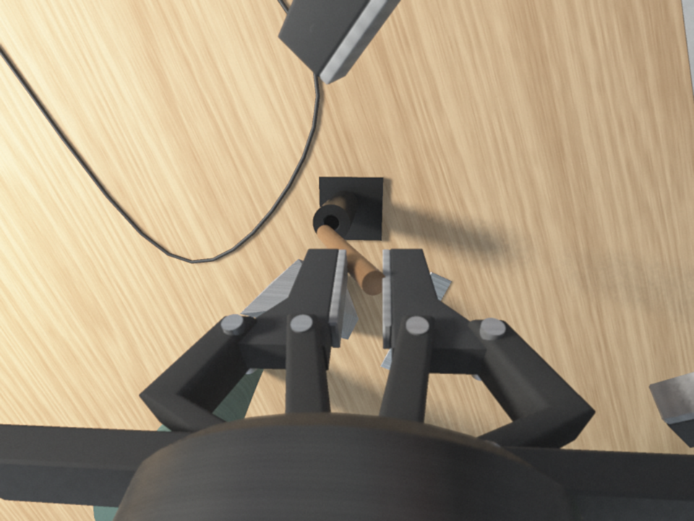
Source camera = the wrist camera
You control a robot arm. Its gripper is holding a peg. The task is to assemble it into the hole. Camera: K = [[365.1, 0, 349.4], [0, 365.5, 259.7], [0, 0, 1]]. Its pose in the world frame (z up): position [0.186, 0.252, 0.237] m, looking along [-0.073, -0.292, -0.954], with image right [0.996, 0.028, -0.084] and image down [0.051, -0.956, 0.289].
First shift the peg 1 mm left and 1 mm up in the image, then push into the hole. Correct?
Not yet. That move goes the wrong way. Tilt the peg's rear end 19.8° left, pivoting on its tip. Shift the peg 1 mm left and 1 mm down in the image. Then slide it straight in.

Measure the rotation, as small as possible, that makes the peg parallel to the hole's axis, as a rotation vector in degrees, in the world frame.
[1, -20, 0]

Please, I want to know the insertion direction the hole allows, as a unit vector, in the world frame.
[0.00, 0.00, -1.00]

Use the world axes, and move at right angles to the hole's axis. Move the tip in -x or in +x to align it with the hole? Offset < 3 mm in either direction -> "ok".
ok

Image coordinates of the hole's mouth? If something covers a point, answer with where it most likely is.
[331, 223]

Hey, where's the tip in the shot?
[324, 233]

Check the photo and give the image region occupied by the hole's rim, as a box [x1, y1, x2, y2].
[323, 215, 338, 230]

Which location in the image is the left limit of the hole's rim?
[323, 223]

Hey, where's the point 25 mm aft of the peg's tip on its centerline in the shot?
[339, 247]

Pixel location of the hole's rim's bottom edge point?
[331, 230]

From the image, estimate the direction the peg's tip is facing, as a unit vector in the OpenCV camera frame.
[-0.26, -0.27, 0.93]

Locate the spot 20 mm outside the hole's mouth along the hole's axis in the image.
[325, 232]

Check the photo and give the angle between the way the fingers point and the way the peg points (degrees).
30.4°

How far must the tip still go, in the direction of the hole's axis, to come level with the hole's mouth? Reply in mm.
Can't tell exactly from nearly end-on: probably 19 to 37 mm. A look from the side would settle it.

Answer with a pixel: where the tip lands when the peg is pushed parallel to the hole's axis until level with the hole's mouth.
[333, 220]

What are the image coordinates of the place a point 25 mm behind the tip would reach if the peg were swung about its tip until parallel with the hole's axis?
[313, 249]

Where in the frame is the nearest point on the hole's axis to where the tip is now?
[322, 236]

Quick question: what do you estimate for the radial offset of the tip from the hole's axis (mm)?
2 mm
